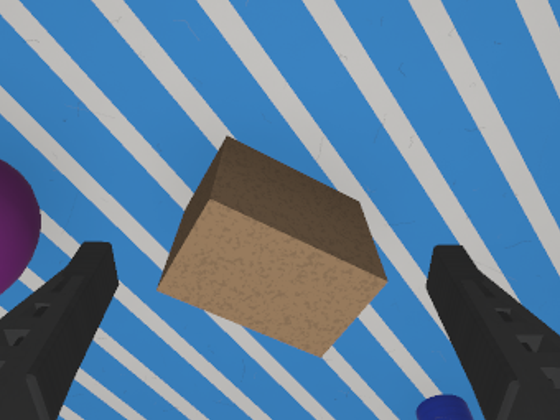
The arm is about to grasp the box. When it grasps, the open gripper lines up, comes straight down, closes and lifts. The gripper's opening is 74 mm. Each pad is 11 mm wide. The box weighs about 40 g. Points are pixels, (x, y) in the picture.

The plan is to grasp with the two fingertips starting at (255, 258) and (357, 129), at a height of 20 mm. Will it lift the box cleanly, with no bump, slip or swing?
No.
